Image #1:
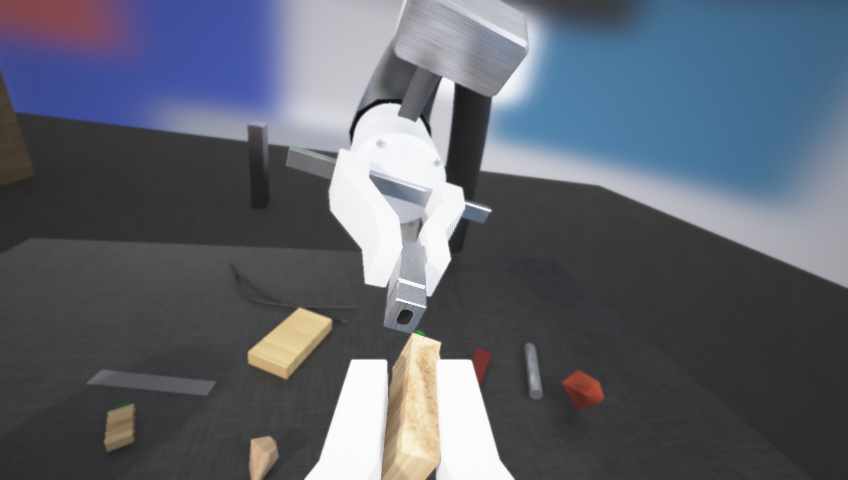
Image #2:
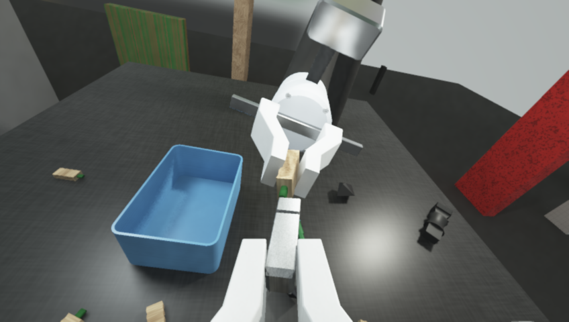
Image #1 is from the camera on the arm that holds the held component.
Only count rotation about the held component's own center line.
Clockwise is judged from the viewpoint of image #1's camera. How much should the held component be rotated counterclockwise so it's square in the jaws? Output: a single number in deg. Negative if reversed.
21.8
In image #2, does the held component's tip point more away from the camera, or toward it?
Toward
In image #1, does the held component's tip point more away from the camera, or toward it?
Away
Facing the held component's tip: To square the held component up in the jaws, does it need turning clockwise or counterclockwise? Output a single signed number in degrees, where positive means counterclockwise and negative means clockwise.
-21.8
